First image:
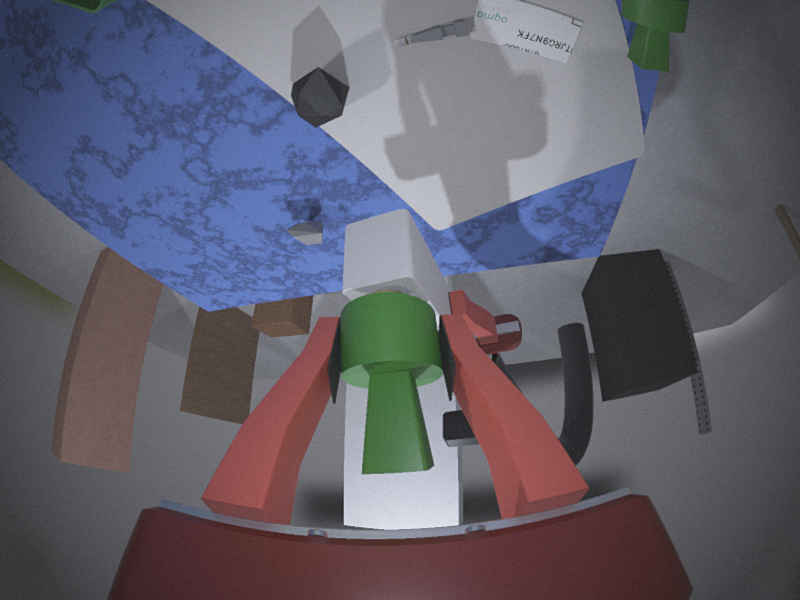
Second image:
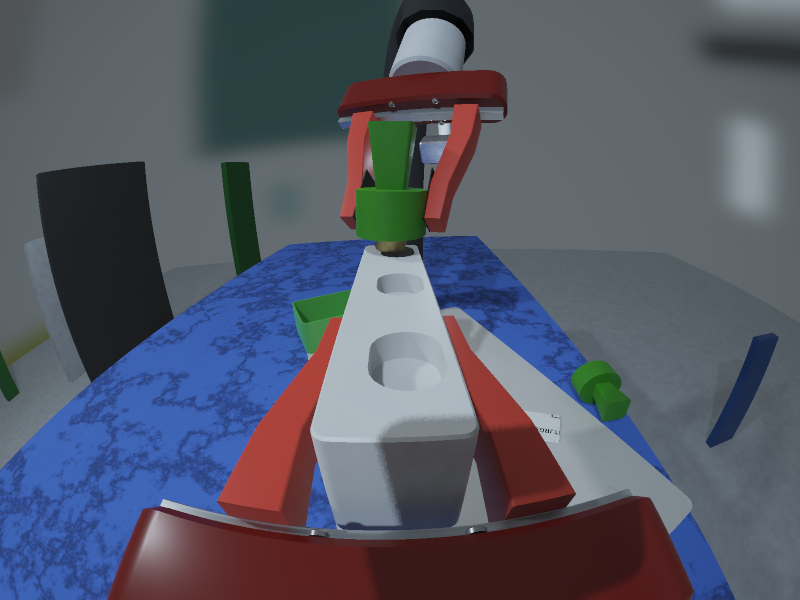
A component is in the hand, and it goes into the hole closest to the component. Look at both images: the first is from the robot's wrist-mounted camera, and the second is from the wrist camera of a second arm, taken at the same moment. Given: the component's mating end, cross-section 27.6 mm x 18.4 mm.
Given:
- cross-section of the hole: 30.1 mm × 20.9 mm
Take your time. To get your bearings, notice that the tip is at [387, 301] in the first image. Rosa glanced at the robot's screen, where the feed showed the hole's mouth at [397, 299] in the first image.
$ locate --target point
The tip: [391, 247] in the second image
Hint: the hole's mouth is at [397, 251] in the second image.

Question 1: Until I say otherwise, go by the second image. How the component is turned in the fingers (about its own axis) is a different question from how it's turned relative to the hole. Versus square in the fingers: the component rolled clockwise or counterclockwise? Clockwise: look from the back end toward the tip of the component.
counterclockwise

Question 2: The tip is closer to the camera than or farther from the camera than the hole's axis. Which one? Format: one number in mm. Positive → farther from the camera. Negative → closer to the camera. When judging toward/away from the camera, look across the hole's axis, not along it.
+3.6

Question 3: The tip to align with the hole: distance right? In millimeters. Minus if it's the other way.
+3.8

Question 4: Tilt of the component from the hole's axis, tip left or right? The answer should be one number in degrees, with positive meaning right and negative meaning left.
-1.7

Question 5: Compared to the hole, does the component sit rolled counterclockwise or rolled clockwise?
clockwise

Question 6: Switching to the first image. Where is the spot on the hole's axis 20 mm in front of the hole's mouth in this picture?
[399, 338]

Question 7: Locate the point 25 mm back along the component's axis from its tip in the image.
[391, 351]

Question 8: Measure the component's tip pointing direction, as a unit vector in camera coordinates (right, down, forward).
[-0.08, -0.89, 0.44]

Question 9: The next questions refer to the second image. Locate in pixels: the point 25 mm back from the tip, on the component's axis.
[391, 208]

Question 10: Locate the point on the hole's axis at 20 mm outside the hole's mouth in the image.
[397, 220]

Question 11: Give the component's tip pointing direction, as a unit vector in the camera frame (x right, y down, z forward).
[-0.02, 0.92, 0.38]

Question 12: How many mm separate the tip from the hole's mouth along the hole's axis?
2.0 mm

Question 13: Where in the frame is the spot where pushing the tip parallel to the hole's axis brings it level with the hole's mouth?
[391, 250]

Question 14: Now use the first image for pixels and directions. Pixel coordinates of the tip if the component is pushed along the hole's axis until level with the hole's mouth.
[387, 298]
